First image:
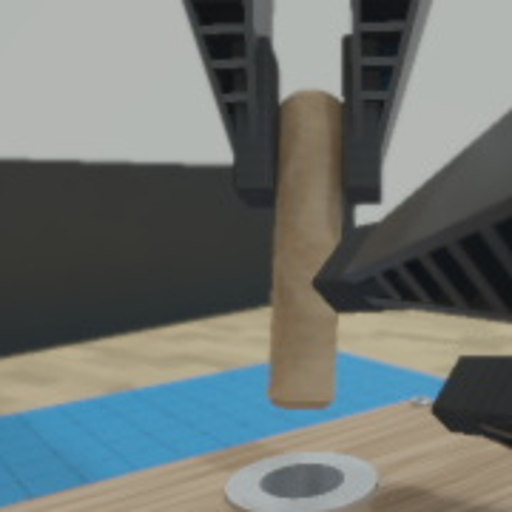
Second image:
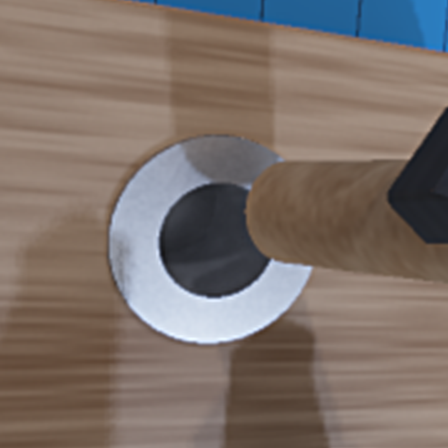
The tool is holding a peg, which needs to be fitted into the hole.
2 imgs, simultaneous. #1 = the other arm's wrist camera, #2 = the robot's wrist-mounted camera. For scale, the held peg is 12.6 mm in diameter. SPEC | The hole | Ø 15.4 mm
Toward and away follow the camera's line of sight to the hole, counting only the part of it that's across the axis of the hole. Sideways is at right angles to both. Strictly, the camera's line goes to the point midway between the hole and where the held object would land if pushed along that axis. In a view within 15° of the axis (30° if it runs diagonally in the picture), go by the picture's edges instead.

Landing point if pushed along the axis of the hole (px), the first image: [304, 464]
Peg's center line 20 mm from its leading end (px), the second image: [384, 217]
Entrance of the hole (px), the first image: [302, 479]
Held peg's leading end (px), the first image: [300, 408]
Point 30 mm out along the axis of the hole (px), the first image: [293, 317]

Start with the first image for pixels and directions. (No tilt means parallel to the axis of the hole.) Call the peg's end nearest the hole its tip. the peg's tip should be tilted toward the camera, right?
no

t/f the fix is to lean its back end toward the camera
true
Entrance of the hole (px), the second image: [218, 241]
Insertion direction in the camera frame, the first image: [0.02, 0.98, 0.22]
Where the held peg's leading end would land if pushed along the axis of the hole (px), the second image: [254, 196]
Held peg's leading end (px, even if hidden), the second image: [284, 211]

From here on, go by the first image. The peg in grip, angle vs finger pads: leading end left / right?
Left

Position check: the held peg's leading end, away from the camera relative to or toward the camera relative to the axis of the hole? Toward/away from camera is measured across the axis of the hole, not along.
Away

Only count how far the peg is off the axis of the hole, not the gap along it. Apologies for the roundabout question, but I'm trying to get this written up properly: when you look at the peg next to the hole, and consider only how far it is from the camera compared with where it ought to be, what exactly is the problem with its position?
It's too far from the camera
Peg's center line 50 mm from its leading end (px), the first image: [312, 146]
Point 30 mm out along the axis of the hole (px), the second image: [301, 298]
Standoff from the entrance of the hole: 11.3 mm

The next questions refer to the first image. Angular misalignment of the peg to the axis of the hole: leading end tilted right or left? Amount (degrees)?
Left, 6 degrees

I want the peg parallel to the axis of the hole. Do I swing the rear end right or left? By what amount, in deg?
Left, 6 degrees
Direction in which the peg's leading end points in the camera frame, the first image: [-0.04, 1.00, -0.03]

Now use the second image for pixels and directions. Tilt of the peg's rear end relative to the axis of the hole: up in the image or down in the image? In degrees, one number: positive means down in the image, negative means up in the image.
-13

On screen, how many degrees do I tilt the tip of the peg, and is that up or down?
13°, up
